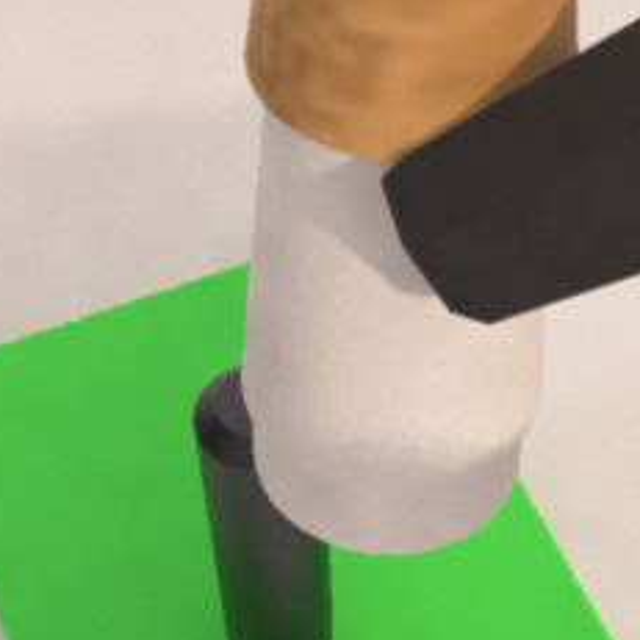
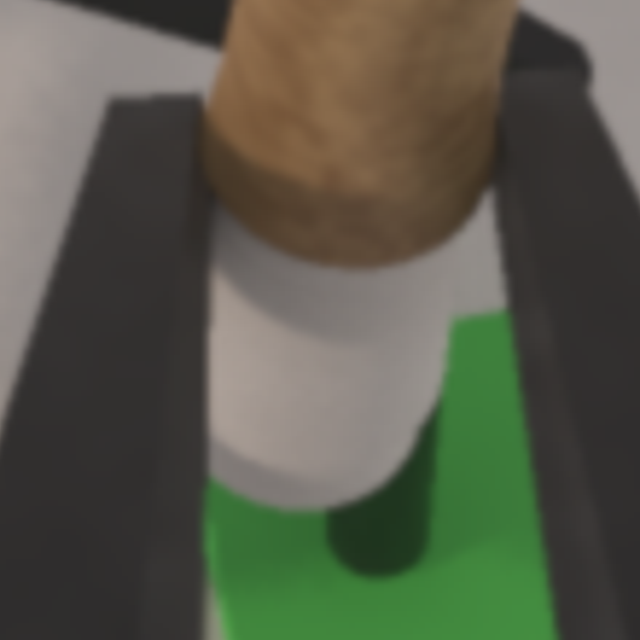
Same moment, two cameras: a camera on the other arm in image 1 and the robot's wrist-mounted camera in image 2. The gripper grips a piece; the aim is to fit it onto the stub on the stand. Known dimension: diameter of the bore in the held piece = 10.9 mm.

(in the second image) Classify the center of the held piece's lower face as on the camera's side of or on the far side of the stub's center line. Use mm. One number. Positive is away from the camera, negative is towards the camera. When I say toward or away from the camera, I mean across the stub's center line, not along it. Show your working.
The second image: lower end at [297, 399], stub at [386, 318]
The first image: lower end at [386, 450], stub at [257, 401]
Let g be the gap along the axis, d the offset away from the second image's camera, and s the offset to the right in the second image
s ≈ -7.2 mm
In the second image it looks -6.8 mm out along the axis: 0.55 g + 0.83 d + 0.03 s = -6.8
In the first image it looks 9.3 mm across the axis (right is positive): -1.0 d - 0.08 s = 9.3
Solving: g = 1.2 mm, d = -8.7 mm
So: -8.7
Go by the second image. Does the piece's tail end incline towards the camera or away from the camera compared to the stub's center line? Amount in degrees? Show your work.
If it were straight, the piece would be seen about 31° from end-on
It's seen about 29° from end-on
Its tail end leans 31 - 29 = 2° towards the camera, so its lower end points away from the camera
So: 2 degrees towards
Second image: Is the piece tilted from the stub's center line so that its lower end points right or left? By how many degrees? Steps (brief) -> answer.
Lower end at [297, 399]
30 mm back along its center line: [338, 192]
If it were straight, that would be at [292, 170]
The difference has a component of 46.4 px right
At about 14.66 px/mm, that's 46.4 / 14.66 = 3.2 mm
Its tail end leans asin(3.2 / 30) = 6° that way, so its lower end points left
So: 6 degrees left
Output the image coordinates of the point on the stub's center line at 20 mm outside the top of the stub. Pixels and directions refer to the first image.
[239, 229]
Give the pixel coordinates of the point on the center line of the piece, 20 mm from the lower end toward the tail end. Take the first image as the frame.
[398, 253]
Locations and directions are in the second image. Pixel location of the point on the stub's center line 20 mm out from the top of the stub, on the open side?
[392, 171]
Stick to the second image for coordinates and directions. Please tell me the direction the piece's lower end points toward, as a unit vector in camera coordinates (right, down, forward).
[-0.12, 0.50, 0.86]
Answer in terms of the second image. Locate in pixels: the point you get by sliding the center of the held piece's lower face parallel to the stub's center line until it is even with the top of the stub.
[297, 407]
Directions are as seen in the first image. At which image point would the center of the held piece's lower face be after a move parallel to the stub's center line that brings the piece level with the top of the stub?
[386, 460]
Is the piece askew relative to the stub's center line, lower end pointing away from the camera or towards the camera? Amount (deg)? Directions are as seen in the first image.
6 degrees towards
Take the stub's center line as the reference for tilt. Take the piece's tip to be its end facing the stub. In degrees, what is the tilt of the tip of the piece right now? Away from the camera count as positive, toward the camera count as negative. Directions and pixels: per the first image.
-6°
